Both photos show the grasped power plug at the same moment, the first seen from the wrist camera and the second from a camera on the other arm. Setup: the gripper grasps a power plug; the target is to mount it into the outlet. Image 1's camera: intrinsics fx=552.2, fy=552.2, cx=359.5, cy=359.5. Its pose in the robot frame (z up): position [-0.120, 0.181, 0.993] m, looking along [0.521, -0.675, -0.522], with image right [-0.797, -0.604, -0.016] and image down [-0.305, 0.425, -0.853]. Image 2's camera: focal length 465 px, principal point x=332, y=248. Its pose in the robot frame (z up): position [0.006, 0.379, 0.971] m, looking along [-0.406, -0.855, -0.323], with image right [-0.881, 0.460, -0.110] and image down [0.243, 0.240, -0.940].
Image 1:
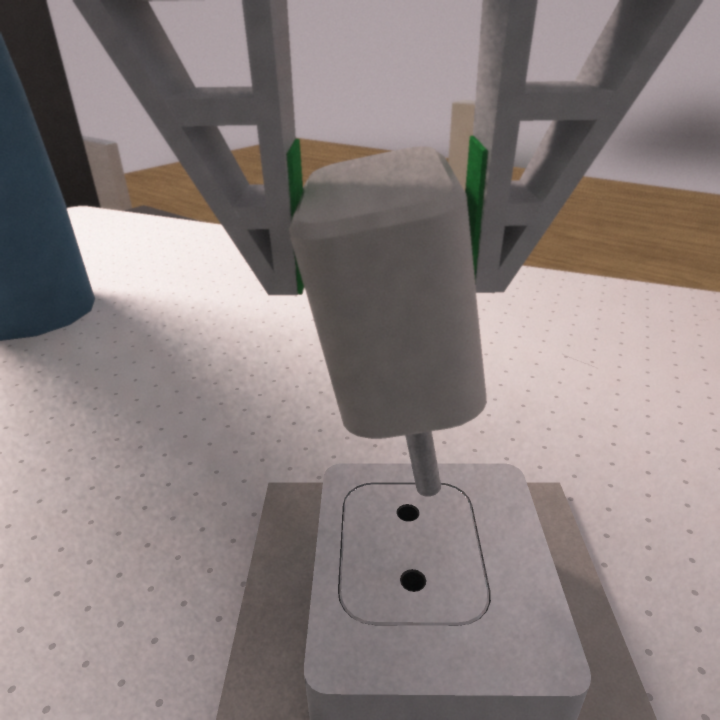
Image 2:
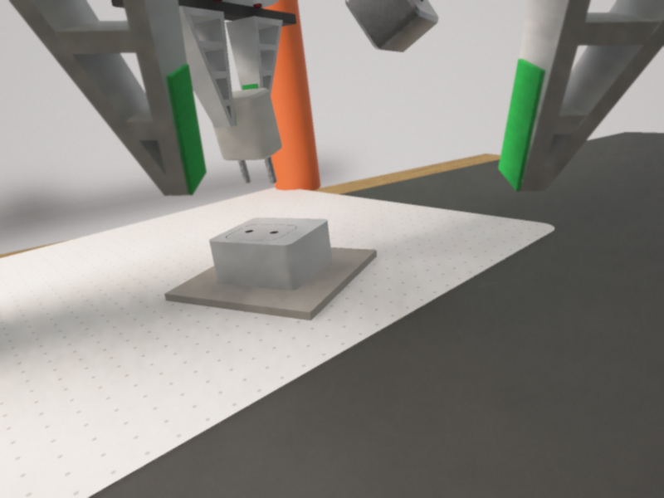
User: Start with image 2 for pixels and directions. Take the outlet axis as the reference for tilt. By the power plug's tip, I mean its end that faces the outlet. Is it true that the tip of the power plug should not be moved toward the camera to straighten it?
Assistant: No
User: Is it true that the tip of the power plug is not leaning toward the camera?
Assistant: Yes
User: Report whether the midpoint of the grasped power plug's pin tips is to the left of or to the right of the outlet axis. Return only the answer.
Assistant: right
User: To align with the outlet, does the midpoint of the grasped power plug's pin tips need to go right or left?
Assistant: left
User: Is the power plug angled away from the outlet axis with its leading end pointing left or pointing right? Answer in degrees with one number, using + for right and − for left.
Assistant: 6
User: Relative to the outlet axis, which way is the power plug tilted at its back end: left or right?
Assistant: left
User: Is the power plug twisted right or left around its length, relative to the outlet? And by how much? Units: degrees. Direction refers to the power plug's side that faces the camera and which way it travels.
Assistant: 1° right
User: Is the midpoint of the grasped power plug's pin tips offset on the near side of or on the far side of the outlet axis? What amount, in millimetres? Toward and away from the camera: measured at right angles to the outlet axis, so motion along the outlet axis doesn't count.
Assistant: 1.5 mm to the near side
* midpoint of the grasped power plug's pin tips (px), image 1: x=424, y=452
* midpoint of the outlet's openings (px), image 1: x=410, y=544
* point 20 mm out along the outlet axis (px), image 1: x=413, y=479
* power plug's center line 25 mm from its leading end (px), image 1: x=403, y=342
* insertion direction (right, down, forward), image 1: [0.02, 0.85, 0.52]
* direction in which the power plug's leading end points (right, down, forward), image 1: [0.20, 0.83, 0.52]
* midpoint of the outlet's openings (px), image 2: x=261, y=231
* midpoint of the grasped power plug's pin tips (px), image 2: x=260, y=182
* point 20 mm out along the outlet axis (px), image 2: x=256, y=200
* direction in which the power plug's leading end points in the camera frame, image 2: [0.17, 0.86, 0.48]
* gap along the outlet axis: 31.1 mm
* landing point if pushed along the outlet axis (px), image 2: x=268, y=231
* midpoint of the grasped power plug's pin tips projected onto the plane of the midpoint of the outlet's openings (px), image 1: x=417, y=560
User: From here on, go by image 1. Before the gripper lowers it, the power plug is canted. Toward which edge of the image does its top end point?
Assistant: Left
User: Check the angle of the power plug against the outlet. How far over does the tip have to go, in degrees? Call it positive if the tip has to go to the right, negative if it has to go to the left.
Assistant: -10°
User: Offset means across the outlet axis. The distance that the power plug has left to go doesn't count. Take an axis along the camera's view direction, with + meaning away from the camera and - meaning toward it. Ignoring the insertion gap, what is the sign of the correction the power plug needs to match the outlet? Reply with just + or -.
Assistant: +
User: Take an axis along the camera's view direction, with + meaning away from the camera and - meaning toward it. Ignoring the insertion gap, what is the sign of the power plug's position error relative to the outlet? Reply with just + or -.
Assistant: -
